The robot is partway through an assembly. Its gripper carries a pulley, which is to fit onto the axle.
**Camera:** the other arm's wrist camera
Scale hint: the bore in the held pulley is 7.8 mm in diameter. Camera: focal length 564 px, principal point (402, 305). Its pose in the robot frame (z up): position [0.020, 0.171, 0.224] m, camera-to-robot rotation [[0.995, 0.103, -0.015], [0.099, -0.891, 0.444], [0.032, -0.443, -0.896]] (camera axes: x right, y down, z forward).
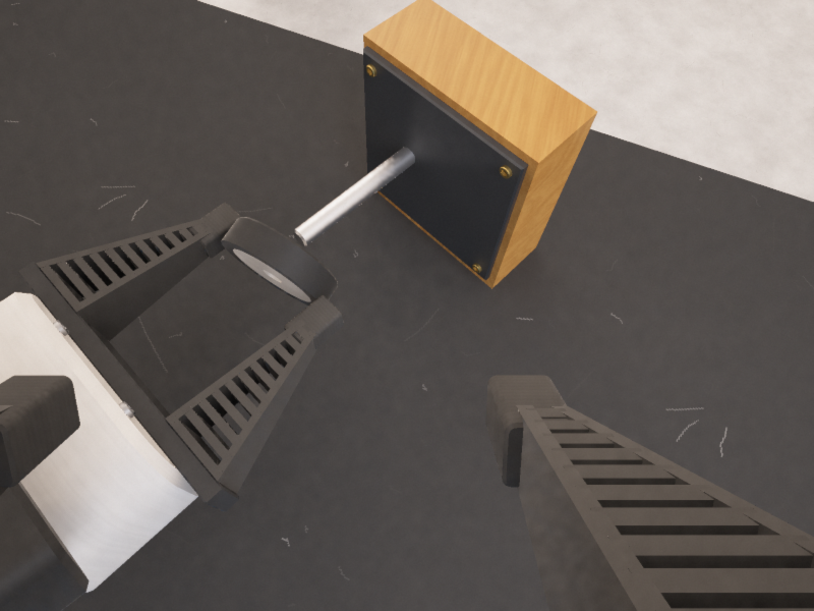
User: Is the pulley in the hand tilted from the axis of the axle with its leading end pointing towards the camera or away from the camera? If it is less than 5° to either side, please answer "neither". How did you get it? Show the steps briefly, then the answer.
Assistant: Leading end at (289, 252)
10 mm back along its center line: (273, 275)
If it were straight, that would be at (267, 269)
The difference has a component of 0.3 px away from the camera
At about 0.58 px/mm, that's 0.3 / 0.58 = 0.5 mm
Its rear end leans asin(0.5 / 10) = 3° that way, so its leading end points towards the camera
Answer: neither

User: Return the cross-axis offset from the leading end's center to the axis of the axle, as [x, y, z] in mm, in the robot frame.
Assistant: [-3.2, 2.7, -4.0]

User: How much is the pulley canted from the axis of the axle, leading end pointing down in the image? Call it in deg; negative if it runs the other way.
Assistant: -17

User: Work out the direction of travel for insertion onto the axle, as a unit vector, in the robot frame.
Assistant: [0.63, 0.77, 0.00]

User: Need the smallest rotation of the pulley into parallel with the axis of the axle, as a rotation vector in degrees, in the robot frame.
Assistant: [-9, 7, -13]

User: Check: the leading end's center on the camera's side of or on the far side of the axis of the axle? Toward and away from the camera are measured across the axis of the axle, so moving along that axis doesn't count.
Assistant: camera's side

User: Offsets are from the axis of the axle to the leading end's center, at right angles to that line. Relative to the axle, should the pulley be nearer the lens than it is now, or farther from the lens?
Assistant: Farther

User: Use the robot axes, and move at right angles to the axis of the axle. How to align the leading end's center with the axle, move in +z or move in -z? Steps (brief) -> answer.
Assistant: Move down in the image ≈ -1.6 mm, along [0.67, -0.55, -0.50]
Move away from the camera ≈ 5.5 mm, along [-0.39, 0.32, -0.86]
z: -1.6 × -0.5 + 5.5 × -0.86 = -3.9 mm
Answer: -z
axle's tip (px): (298, 239)
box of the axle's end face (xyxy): [293, 232, 304, 245]
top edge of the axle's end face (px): (293, 232)
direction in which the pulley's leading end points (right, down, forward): [0.52, -0.83, 0.22]
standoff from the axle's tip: 7.2 mm
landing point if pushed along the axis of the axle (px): (304, 240)
